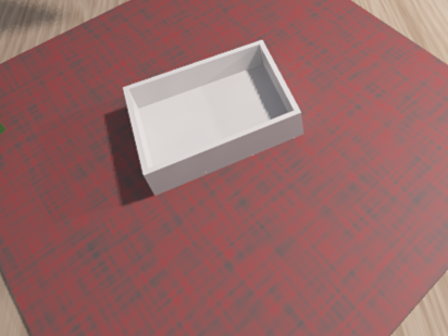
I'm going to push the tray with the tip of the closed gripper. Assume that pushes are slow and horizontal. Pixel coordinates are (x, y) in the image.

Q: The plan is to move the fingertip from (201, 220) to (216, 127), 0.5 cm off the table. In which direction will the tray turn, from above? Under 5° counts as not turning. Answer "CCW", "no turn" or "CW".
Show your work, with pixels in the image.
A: In the image, it goes mostly up.
The center of mass is at (214, 114). Projected to the push's height, it's at (215, 118).
The push's line passes through the center of mass.
Pushing up, through the center of mass, slides it with almost no turn.
Answer: no turn
